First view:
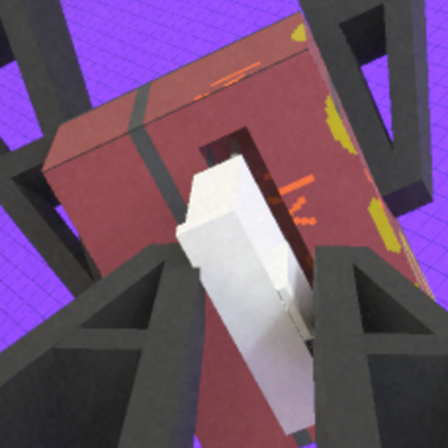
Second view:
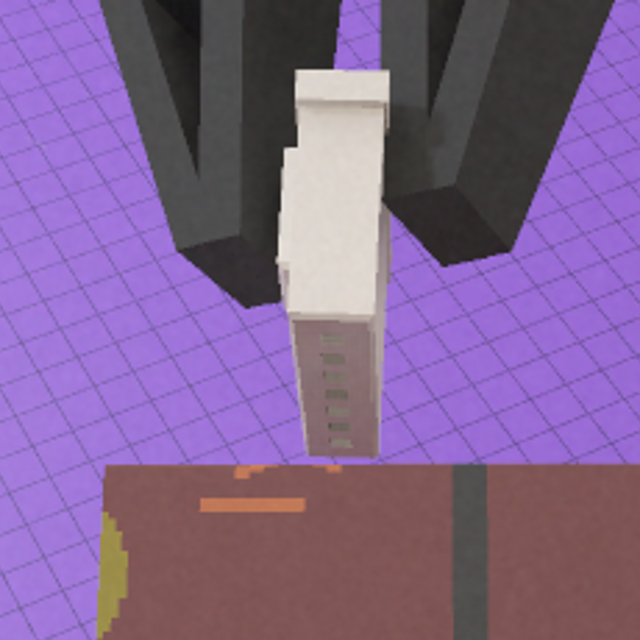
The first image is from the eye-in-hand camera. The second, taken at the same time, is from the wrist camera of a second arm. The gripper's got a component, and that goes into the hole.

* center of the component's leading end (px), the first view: (263, 252)
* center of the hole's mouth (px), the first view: (265, 221)
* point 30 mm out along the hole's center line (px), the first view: (272, 356)
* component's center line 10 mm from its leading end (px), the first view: (262, 297)
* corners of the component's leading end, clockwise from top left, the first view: (194, 174), (241, 153), (329, 326), (285, 344)
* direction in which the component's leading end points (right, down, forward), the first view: [0.03, -0.42, 0.91]
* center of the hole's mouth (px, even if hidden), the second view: (337, 561)
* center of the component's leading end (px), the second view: (336, 394)
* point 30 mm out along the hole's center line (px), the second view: (343, 132)
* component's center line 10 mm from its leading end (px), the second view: (344, 251)
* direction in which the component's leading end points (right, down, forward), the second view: [-0.04, 0.96, -0.26]
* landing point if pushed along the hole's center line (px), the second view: (334, 554)
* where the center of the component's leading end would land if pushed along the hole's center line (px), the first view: (261, 211)

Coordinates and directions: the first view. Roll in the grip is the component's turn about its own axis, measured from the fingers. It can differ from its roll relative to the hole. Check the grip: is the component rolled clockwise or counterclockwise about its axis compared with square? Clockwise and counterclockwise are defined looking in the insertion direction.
counterclockwise

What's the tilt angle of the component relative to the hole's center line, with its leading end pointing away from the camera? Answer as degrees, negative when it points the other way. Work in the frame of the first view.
-1

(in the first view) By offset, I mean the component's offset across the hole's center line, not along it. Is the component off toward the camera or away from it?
toward

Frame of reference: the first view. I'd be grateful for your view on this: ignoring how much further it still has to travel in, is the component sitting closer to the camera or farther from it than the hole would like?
closer

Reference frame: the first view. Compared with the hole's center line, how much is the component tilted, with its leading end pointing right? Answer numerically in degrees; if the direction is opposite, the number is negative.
2

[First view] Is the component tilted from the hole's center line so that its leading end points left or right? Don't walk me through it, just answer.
right
